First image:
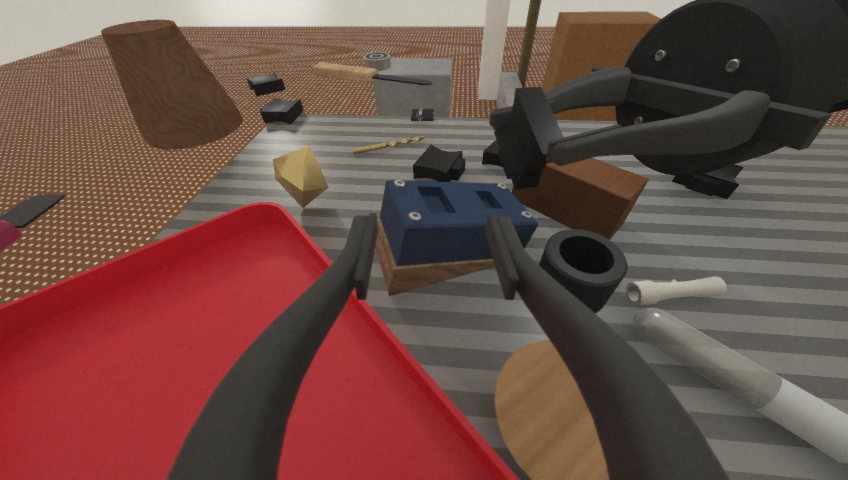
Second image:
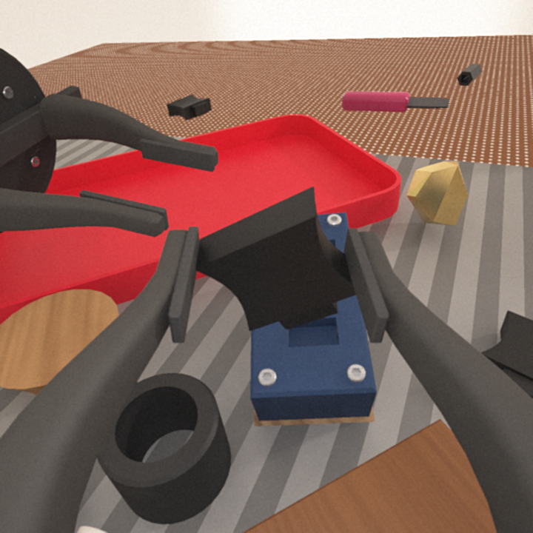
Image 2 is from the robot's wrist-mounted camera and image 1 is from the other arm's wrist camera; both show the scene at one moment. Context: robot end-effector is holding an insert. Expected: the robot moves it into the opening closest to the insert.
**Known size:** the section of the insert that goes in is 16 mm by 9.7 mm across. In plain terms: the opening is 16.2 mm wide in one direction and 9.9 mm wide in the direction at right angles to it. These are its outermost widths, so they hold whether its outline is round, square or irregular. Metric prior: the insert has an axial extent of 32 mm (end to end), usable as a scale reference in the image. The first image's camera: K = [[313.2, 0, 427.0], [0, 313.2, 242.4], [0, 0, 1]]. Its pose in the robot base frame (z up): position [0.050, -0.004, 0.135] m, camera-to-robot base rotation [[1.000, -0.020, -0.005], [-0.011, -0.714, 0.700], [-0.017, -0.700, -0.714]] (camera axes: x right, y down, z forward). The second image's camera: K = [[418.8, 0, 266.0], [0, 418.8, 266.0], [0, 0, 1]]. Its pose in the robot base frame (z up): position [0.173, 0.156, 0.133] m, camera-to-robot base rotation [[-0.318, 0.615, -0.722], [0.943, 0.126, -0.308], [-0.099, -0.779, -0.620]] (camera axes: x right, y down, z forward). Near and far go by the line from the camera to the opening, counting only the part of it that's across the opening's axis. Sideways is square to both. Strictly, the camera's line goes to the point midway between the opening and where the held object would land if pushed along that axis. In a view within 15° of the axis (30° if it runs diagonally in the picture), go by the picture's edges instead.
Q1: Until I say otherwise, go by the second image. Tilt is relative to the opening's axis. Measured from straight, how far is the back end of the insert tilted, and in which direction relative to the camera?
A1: 12°, away from the camera
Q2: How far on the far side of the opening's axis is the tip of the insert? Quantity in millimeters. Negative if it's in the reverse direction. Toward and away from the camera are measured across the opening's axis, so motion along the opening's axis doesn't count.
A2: -3.8
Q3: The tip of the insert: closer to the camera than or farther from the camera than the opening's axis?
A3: Closer
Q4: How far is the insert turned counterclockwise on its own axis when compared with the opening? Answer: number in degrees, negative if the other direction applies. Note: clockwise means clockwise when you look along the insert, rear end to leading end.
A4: 0
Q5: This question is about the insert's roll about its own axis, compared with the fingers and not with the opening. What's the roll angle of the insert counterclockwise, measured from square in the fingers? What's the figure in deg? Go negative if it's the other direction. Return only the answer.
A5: -5
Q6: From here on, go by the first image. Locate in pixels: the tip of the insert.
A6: (510, 165)
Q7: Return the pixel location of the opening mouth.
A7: (489, 199)
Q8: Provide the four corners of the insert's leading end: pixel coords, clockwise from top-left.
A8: (497, 153), (514, 151), (523, 176), (507, 179)
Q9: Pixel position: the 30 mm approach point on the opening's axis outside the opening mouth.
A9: (511, 147)
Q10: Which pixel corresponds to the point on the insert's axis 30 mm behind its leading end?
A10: (539, 122)
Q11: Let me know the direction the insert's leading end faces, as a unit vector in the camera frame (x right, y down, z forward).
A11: [-0.15, 0.36, 0.92]
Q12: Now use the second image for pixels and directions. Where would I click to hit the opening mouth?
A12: (312, 332)
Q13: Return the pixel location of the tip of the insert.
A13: (311, 309)
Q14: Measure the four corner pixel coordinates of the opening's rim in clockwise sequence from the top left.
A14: (287, 320), (336, 317), (339, 344), (288, 347)
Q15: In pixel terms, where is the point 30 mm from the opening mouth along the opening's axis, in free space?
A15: (311, 280)
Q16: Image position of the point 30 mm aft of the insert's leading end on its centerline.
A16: (256, 234)
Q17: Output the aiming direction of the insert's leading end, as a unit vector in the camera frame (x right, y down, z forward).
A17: [0.51, 0.66, 0.56]
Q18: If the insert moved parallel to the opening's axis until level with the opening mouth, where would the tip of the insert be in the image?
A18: (312, 342)
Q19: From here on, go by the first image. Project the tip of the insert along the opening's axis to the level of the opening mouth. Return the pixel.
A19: (495, 200)
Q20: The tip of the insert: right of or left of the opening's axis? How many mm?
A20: Right, 3.1 mm
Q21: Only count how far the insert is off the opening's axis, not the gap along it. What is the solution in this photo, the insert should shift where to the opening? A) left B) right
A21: A
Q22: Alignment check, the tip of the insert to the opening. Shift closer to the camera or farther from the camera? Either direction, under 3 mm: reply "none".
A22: none
